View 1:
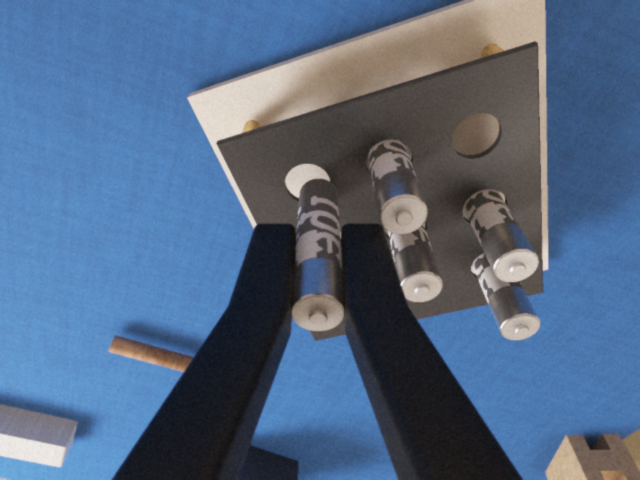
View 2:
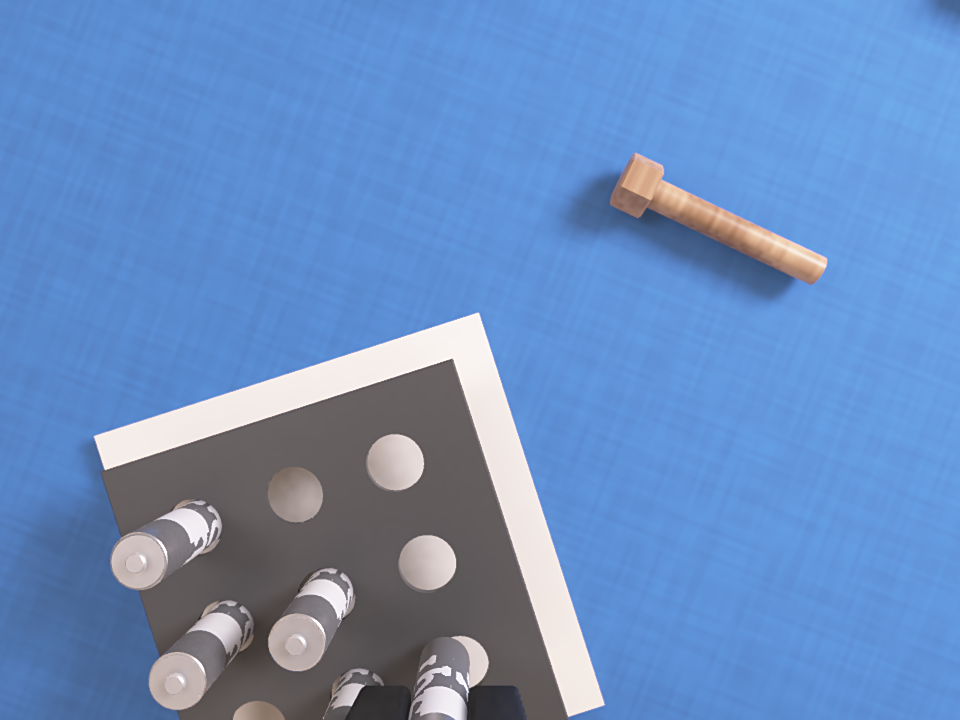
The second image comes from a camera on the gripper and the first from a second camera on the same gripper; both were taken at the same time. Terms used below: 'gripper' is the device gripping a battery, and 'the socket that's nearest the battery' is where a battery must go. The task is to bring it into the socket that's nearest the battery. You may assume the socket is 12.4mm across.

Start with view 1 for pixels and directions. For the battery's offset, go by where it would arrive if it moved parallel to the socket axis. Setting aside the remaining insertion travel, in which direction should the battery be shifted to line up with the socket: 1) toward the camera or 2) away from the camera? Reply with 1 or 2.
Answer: 1

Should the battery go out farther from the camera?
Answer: No

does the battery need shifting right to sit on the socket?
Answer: no

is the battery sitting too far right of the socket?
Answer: yes

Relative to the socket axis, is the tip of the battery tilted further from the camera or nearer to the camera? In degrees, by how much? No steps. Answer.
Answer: 0°

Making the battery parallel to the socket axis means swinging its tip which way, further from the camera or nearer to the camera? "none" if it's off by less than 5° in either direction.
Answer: none
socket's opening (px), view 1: (307, 184)
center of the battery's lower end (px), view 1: (318, 194)
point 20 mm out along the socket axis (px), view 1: (305, 227)
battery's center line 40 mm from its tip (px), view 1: (318, 299)
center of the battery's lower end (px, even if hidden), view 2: (445, 660)
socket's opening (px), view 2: (459, 665)
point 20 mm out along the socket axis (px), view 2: (456, 710)
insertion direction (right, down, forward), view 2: [0.00, 0.00, 1.00]
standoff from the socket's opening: 2.3 mm
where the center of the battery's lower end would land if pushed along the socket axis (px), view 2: (445, 656)
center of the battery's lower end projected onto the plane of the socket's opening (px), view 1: (318, 190)

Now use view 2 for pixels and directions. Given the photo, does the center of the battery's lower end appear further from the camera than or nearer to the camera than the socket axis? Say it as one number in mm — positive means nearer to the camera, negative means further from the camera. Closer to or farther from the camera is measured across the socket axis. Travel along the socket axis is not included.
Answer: 1.6

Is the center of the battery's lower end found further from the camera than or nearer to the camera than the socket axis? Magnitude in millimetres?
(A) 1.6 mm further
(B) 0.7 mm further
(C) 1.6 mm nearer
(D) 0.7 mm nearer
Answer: C
